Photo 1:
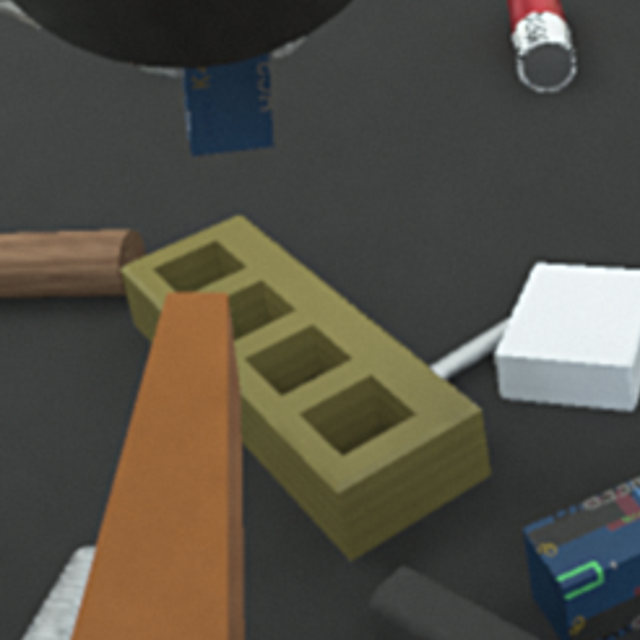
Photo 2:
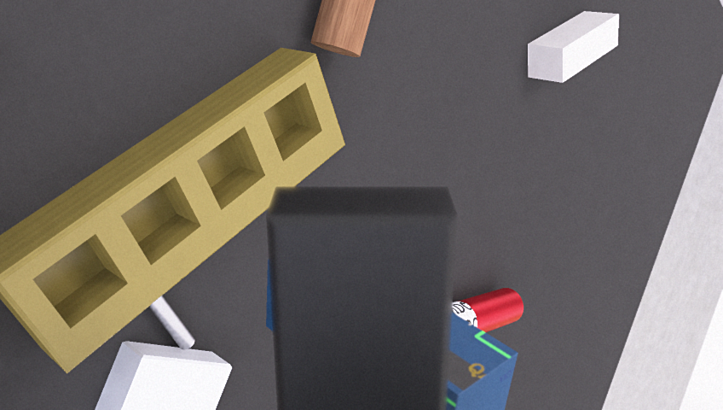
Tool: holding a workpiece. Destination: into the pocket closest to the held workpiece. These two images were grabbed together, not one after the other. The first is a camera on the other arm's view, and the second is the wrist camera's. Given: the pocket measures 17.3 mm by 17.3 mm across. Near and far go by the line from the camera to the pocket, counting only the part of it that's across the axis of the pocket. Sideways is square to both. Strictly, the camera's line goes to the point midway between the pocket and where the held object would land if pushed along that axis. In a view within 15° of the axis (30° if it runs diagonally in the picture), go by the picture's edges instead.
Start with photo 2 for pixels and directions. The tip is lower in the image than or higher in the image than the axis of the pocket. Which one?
higher
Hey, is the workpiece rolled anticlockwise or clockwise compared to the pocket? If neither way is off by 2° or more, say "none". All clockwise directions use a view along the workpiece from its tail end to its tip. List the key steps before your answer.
Across its tip, its midline runs from [266, 293] to [326, 267]
Matched to the pocket, that would run from [268, 304] to [325, 257]
So it's rolled about 21° clockwise
Final answer: clockwise
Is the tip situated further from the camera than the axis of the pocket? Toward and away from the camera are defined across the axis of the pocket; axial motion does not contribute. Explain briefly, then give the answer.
Photo 2: tip at [297, 280], pocket at [163, 221]
Photo 1: tip at [229, 133], pocket at [297, 358]
Let g be the gap along the axis, d the offset away from photo 2's camera, and s the offset downward in photo 2
s ≈ -2.2 mm
In photo 2 it looks 29.0 mm out along the axis: 0.58 g + 0.82 d + 0.01 s = 29.0
In photo 1 it looks 45.1 mm out along the axis: 0.82 g + 0.44 d - 0.37 s = 45.1
Solving: g = 56.4 mm, d = -4.5 mm
Final answer: no
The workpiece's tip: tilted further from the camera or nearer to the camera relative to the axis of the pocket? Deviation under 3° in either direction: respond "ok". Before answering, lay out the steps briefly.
If it were straight, the workpiece would be seen about 47° from end-on
It's seen about 51° from end-on
Its tail end leans 51 - 47 = 4° further from the camera, so its tip points nearer to the camera
Final answer: nearer
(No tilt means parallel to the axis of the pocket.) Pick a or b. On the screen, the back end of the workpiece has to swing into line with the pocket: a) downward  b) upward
b
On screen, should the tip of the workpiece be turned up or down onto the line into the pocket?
down
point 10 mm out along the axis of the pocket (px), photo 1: [289, 319]
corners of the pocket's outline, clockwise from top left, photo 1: [243, 359], [313, 324], [353, 358], [281, 396]
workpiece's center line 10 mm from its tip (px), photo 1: [226, 87]
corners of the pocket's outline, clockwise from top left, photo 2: [120, 215], [175, 176], [201, 225], [150, 265]
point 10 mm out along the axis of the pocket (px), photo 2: [183, 232]
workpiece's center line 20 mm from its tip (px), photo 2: [365, 328]
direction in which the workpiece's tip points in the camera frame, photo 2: [-0.69, -0.37, 0.62]
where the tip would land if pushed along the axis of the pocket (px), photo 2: [155, 207]
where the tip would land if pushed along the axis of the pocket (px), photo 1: [278, 369]
